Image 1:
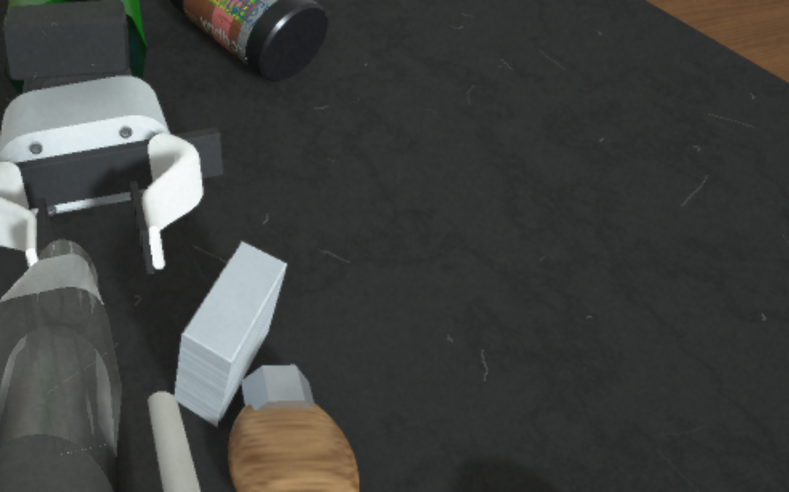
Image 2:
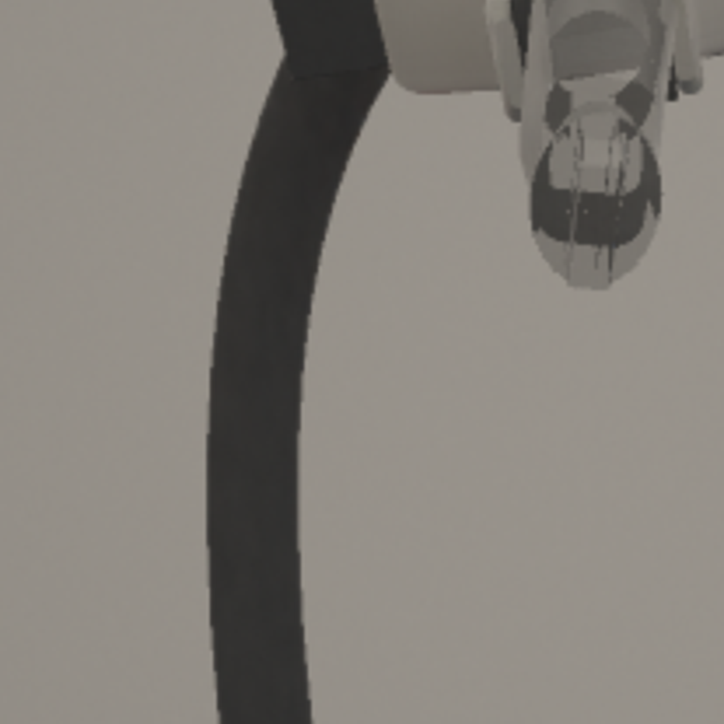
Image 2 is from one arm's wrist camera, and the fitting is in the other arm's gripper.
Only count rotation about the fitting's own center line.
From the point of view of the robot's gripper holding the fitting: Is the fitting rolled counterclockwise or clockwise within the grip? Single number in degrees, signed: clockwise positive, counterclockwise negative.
-16
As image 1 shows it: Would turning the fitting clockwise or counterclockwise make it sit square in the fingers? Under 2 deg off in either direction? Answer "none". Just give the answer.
Clockwise
